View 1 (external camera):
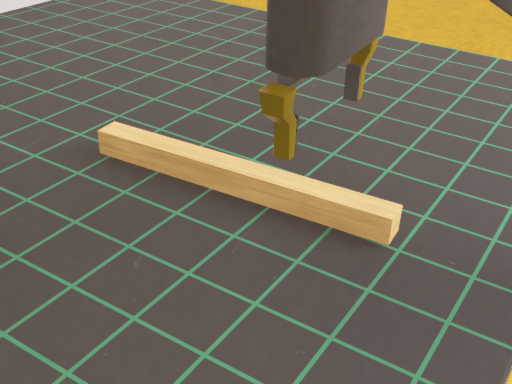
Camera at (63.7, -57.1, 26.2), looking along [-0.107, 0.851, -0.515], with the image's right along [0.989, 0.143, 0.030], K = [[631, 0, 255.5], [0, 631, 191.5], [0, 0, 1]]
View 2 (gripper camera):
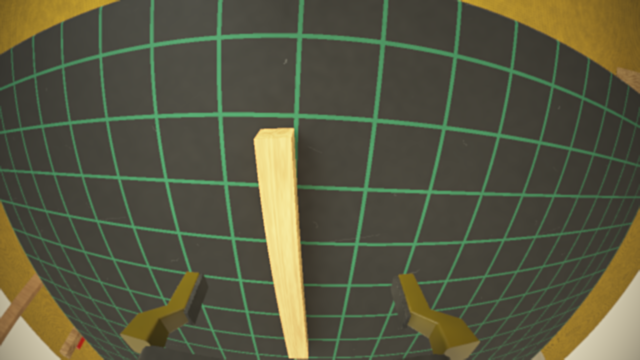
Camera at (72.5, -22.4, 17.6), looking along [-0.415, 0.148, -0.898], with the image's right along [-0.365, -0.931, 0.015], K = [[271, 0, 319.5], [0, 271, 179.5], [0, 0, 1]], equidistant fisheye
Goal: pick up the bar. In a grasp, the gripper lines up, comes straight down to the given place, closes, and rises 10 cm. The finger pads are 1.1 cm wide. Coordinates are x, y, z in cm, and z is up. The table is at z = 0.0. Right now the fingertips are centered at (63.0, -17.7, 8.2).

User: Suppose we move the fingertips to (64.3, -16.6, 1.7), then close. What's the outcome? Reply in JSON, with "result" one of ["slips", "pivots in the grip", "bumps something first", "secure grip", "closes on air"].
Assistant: {"result": "secure grip"}

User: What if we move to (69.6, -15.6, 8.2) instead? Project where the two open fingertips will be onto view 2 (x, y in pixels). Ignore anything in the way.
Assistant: (108, 191) and (304, 193)

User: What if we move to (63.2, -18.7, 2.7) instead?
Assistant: (242, 215) and (387, 214)

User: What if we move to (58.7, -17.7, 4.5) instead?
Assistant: (257, 282) and (393, 279)
